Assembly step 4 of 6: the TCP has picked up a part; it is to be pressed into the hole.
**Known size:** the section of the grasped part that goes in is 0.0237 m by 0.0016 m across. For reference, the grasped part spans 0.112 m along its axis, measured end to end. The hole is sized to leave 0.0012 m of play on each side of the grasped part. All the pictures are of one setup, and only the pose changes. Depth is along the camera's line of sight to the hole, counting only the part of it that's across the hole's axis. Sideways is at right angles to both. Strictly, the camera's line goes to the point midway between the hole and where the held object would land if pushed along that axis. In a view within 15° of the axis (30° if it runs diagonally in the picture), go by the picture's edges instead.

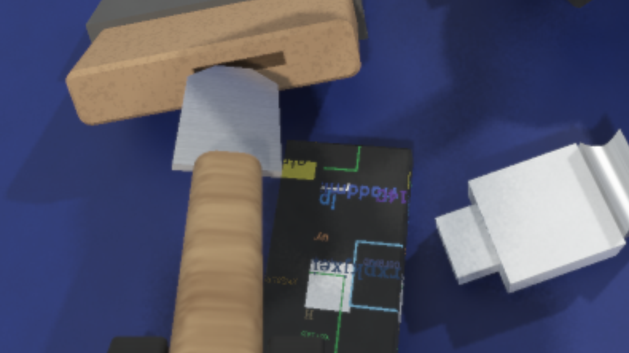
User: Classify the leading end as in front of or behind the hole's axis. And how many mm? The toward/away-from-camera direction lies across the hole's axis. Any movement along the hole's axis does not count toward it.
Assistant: In front, 2.5 mm
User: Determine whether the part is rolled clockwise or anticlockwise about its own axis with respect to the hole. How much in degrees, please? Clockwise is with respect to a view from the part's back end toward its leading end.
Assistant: Clockwise, 20.4°
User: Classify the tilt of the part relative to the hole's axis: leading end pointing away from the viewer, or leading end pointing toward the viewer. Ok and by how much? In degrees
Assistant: Toward, 2.6°
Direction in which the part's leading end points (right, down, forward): [-0.09, -0.43, 0.90]

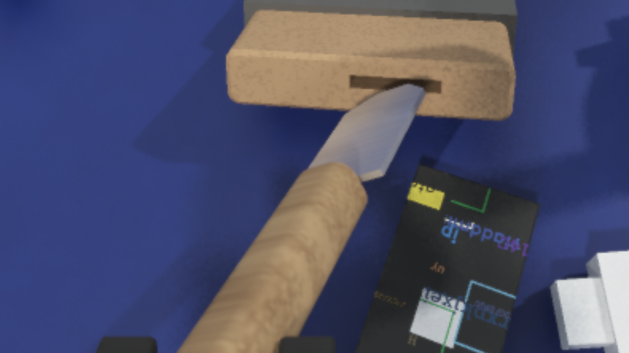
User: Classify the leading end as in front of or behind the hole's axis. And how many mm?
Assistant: In front, 5.2 mm
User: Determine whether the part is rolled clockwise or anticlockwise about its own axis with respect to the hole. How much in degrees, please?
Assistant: Anticlockwise, 28.8°
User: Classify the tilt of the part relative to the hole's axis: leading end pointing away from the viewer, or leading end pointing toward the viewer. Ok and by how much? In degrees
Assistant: Toward, 2.3°
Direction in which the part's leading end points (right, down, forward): [0.34, -0.37, 0.87]

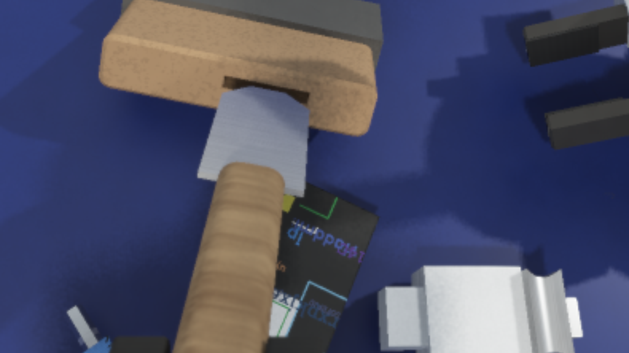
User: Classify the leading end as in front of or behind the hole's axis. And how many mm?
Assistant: In front, 9.0 mm
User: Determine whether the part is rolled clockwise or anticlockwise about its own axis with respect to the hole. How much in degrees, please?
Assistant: Anticlockwise, 0.3°
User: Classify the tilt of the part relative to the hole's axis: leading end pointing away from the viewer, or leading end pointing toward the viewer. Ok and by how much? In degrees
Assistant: 0.0°
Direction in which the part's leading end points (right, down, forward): [0.00, -0.36, 0.93]

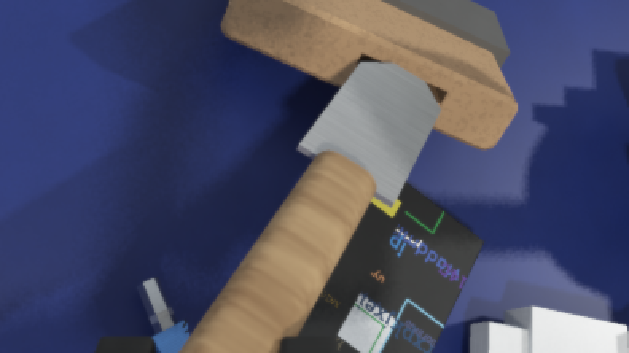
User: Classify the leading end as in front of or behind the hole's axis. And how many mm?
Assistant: In front, 3.4 mm
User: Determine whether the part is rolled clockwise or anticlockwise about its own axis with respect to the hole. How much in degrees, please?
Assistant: Anticlockwise, 2.2°
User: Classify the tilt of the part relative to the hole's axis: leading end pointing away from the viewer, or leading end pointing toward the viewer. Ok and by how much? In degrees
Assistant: Toward, 0.6°
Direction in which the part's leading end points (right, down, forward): [0.38, -0.42, 0.83]

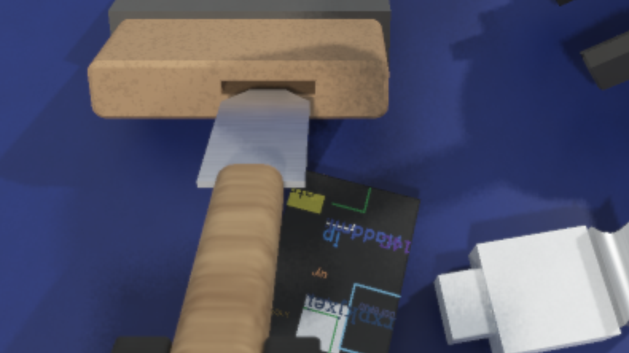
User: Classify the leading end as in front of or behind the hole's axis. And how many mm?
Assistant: 0.0 mm
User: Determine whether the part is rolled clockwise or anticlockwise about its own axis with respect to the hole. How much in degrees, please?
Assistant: 0.0°
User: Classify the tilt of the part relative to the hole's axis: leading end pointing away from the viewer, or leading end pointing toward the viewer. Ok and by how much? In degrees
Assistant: 0.0°
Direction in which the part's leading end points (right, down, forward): [0.00, -0.36, 0.93]

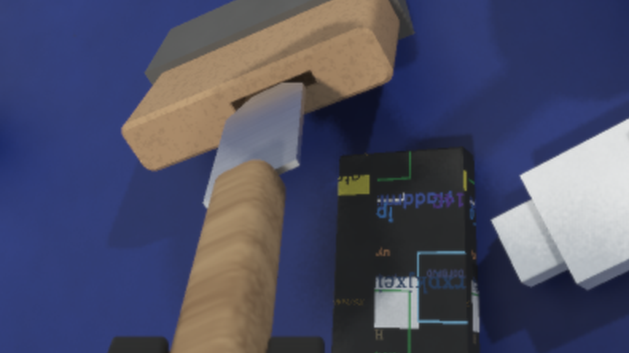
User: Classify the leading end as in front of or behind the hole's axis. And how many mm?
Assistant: In front, 1.3 mm
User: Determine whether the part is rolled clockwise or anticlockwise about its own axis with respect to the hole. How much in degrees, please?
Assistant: Anticlockwise, 1.0°
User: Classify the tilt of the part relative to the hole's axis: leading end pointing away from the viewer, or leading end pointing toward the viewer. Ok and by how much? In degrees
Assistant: Away, 5.7°
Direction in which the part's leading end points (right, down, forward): [0.00, -0.36, 0.93]

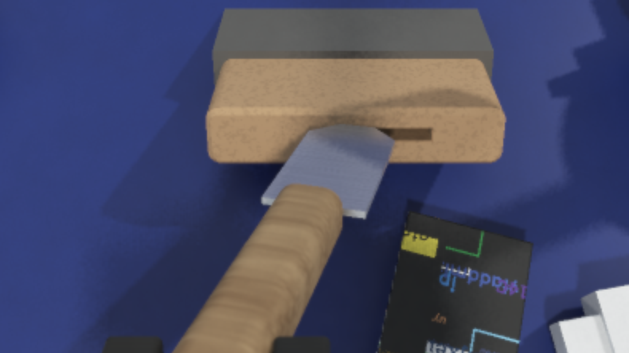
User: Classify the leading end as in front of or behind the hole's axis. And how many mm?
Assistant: In front, 4.2 mm
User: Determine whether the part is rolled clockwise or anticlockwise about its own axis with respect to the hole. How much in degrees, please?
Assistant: 0.0°
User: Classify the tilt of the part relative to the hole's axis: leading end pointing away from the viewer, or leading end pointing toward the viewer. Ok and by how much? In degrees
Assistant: Away, 8.5°
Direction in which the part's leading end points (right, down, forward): [0.24, -0.26, 0.94]

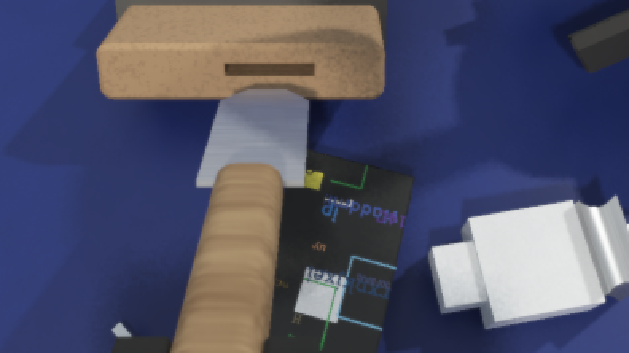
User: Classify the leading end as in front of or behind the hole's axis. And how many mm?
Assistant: Behind, 0.4 mm
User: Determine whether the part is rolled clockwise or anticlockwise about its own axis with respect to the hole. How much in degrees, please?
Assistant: 0.0°
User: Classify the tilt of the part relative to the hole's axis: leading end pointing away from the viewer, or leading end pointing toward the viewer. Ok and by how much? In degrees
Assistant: Toward, 0.1°
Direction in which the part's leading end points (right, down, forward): [0.00, -0.36, 0.93]
